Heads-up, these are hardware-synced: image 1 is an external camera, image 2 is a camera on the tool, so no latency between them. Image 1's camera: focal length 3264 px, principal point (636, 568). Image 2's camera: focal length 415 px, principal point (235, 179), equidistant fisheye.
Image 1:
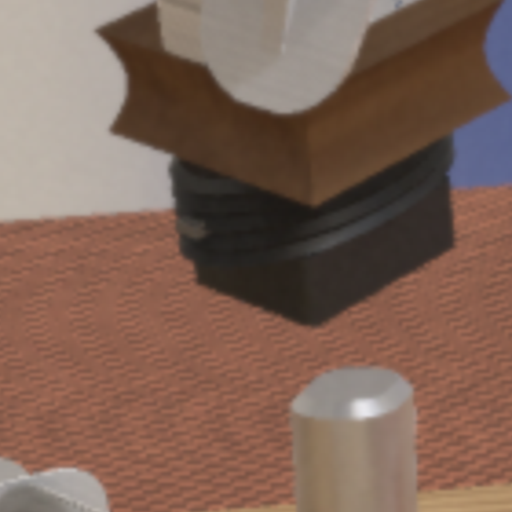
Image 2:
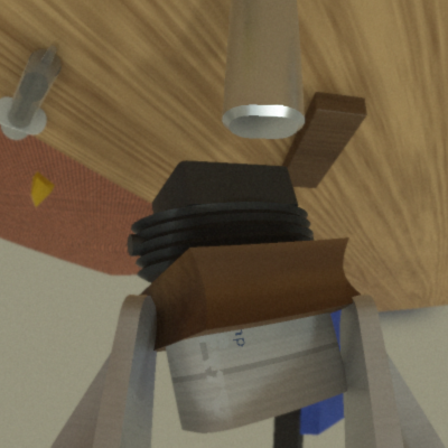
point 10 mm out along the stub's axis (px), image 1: (348, 317)
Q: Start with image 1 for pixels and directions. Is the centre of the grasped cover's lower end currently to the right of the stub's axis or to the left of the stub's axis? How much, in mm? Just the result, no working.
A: left, 3 mm
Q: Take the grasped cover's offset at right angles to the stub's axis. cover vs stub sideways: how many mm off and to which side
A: 3 mm, left
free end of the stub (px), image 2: (263, 127)
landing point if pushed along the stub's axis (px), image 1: (331, 361)
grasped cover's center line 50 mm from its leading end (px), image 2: (259, 370)
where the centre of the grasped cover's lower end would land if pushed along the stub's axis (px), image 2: (221, 138)
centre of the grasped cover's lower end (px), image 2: (218, 185)
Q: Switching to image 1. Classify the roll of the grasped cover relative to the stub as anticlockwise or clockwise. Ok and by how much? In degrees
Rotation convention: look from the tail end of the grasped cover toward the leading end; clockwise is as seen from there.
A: clockwise, 29°
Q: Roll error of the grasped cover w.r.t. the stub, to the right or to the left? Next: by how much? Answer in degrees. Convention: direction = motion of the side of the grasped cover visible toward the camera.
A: left, 29°
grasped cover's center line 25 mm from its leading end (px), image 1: (311, 110)
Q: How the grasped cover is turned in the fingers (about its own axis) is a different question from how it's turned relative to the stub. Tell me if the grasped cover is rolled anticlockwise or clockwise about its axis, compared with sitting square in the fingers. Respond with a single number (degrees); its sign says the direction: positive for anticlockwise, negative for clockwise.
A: -29
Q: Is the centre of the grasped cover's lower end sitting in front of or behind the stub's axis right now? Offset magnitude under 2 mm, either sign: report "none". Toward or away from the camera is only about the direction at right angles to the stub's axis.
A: behind
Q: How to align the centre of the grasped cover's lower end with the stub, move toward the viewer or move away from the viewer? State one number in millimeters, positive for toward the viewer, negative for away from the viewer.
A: 13
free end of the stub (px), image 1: (351, 384)
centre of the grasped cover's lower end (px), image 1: (326, 264)
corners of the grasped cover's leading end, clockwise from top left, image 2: (180, 159), (289, 165), (246, 204), (149, 204)
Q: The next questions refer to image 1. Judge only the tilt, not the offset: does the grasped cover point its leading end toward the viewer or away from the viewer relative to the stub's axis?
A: away
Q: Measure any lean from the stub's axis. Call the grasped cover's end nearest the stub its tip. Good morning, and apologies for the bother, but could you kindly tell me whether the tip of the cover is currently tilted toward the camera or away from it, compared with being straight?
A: Away
